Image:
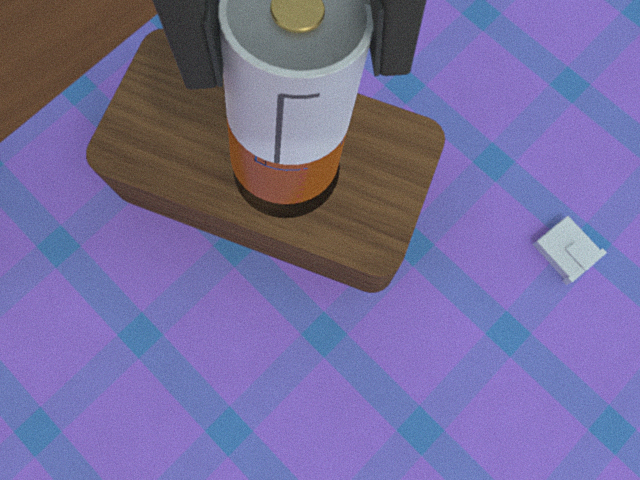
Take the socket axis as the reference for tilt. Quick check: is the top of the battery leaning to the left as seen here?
No.
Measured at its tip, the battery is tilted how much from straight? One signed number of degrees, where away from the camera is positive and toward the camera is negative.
-6°
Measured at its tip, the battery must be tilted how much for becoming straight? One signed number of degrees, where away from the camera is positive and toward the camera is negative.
+6°
